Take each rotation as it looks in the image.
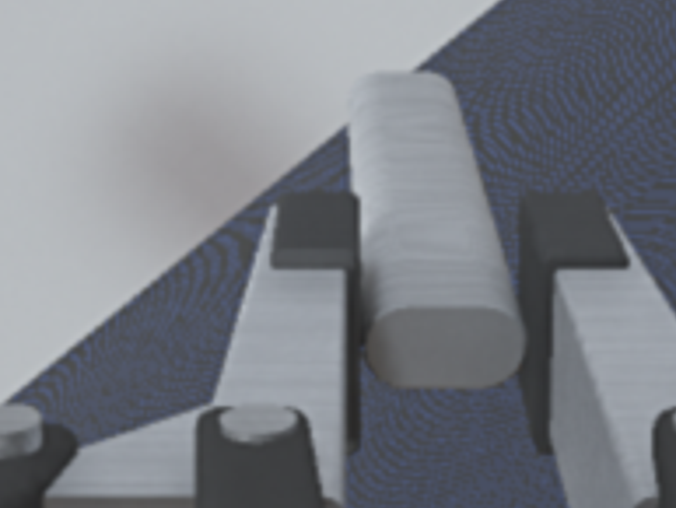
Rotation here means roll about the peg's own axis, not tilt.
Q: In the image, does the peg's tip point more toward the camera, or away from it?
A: Away
